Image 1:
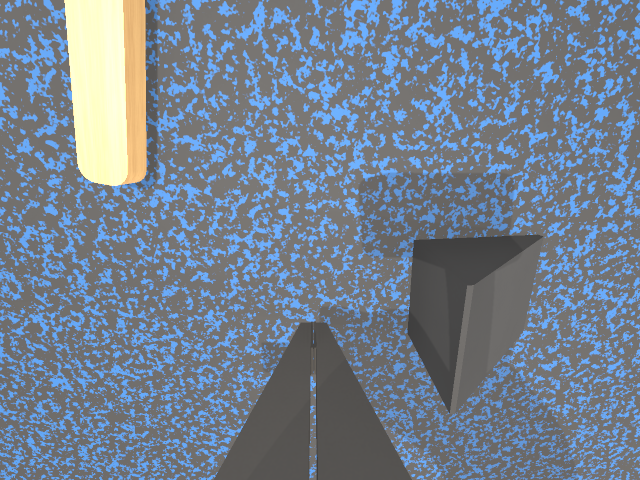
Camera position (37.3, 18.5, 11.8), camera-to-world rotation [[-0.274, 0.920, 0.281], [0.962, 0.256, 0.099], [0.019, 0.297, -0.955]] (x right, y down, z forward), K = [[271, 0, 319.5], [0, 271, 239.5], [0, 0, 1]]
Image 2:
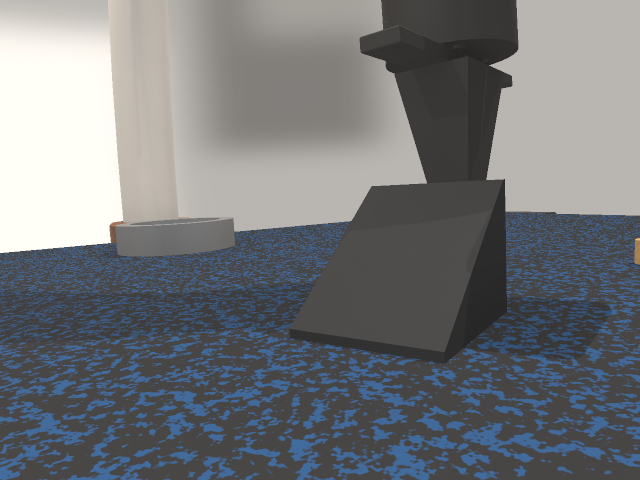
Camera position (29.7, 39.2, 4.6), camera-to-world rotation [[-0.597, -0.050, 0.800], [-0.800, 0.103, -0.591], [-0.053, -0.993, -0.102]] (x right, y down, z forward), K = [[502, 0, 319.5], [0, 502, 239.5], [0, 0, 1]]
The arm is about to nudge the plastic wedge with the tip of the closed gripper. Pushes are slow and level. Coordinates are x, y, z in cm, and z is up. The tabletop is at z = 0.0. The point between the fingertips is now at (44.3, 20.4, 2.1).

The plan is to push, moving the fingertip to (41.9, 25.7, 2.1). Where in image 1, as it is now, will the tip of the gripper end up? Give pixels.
(451, 313)

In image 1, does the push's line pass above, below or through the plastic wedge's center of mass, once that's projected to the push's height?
Through it

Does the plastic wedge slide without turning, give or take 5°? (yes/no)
yes
